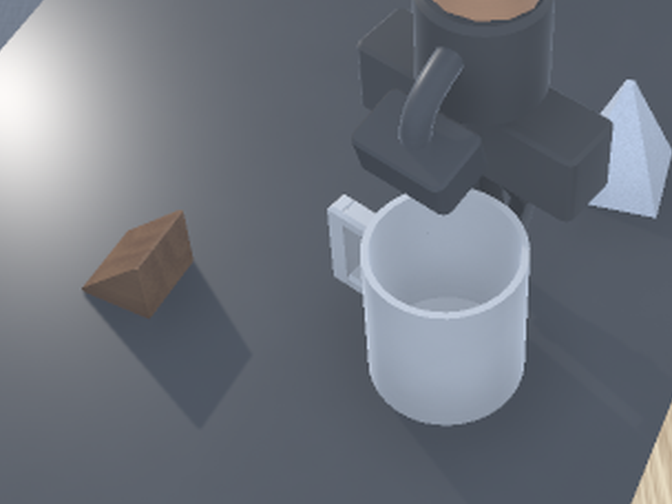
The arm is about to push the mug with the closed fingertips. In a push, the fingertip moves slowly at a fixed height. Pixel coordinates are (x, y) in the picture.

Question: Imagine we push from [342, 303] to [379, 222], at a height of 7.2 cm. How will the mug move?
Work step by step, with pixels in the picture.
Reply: In the picture, it goes mostly up.
The center of mass is at [435, 308]. Projected to the push's height, it's at [434, 261].
The push's line passes left of the center of mass.
Pushing up, left of the center of mass, turns it clockwise.
Answer: It slides, and turns clockwise by about 35° (seen from above).
